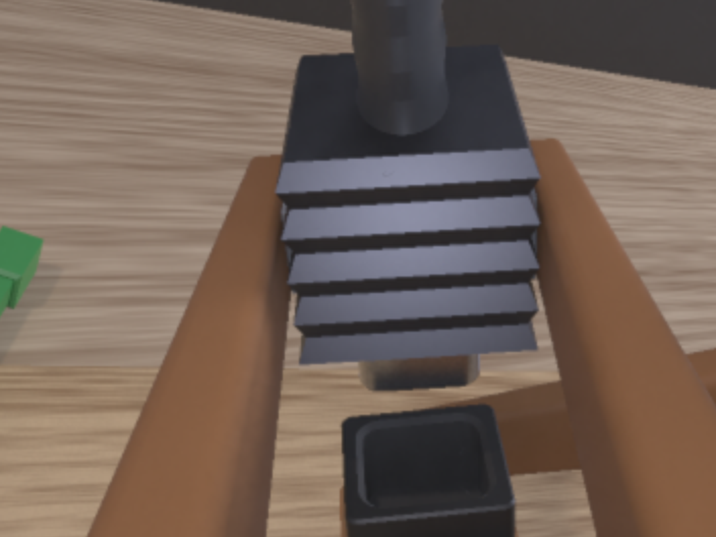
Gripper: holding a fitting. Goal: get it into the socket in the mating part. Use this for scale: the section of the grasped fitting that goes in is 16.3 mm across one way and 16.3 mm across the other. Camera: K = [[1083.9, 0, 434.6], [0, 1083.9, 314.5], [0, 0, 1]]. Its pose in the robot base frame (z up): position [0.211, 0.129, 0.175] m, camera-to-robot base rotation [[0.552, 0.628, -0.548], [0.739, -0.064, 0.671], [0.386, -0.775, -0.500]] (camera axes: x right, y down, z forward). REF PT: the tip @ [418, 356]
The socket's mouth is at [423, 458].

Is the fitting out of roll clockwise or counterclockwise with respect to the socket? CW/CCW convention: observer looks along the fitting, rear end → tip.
Clockwise
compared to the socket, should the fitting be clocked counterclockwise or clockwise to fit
counterclockwise
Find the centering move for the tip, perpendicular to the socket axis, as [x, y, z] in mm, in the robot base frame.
[5.9, -4.2, 0.0]
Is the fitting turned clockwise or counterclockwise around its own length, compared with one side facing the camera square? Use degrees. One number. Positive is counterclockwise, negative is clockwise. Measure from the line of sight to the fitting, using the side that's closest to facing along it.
0
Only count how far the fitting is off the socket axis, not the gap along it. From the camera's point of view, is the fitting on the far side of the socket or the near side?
The far side
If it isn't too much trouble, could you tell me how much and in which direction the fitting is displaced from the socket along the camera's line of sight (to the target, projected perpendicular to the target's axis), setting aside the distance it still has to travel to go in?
7.2 mm away from the camera
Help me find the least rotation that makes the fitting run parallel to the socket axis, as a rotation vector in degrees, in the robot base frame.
[0, 0, 0]
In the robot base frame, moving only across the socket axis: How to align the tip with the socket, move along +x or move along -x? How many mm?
5.9 mm +x
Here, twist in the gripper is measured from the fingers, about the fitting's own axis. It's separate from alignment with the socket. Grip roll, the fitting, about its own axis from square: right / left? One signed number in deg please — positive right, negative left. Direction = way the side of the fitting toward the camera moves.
0
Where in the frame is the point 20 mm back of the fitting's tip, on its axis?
[411, 230]
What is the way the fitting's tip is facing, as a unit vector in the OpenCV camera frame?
[0.04, 0.84, 0.55]
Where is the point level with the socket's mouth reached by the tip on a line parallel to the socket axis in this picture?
[423, 425]
